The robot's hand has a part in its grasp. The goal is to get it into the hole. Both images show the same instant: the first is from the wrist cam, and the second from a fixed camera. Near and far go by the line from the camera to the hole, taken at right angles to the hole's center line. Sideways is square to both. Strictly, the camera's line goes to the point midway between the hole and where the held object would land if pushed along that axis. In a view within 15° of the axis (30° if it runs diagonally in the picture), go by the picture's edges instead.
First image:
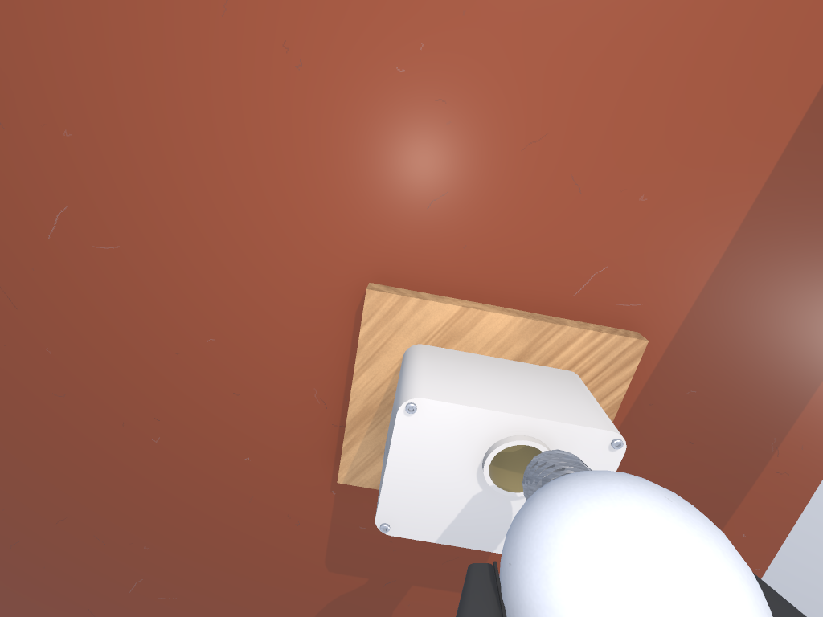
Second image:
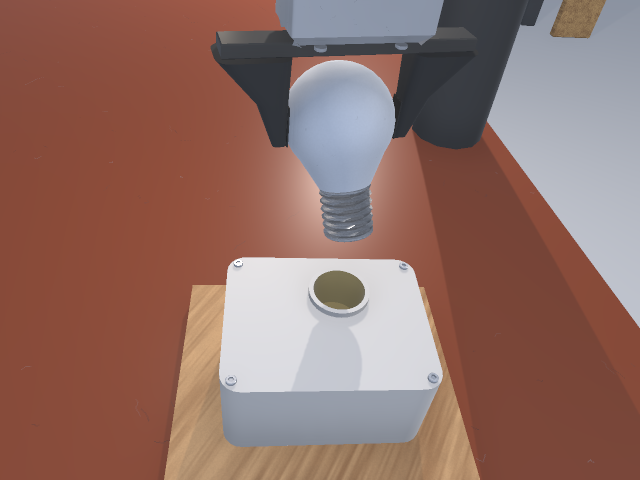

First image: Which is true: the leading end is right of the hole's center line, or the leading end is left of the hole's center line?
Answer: right
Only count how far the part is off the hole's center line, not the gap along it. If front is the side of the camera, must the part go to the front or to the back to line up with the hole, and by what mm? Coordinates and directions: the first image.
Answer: To the back, 12.8 mm.
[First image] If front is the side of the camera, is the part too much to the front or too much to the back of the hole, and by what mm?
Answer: Too much to the front, 12.8 mm.
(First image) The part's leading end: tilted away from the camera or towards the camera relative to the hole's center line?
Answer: away
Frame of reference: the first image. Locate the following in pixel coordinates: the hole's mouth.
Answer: (519, 469)
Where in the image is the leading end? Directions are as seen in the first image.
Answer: (557, 483)
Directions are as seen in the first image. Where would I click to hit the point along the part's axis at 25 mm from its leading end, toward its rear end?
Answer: (577, 519)
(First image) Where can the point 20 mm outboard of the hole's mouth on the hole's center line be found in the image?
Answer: (531, 507)
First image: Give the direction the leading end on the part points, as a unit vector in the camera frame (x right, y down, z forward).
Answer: [0.13, 0.01, 0.99]
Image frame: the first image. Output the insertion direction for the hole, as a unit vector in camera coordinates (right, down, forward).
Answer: [0.03, -0.35, 0.94]
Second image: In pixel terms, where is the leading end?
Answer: (348, 232)
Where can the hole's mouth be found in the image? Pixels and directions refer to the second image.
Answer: (339, 289)
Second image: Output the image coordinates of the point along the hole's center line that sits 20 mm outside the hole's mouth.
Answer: (344, 262)
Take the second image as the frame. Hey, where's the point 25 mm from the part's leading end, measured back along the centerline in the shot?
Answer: (344, 185)
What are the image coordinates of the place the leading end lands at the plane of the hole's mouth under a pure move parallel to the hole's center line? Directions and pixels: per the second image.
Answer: (342, 265)
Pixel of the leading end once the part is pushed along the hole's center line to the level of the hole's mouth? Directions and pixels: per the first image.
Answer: (539, 439)
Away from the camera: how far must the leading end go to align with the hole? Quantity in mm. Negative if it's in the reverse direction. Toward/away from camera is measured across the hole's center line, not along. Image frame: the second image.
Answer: -17.7
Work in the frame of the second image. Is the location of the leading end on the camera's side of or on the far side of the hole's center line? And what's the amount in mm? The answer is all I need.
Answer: 17.7 mm to the far side
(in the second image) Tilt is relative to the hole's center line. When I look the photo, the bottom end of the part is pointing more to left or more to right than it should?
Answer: right
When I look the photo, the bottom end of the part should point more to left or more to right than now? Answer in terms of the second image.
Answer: left
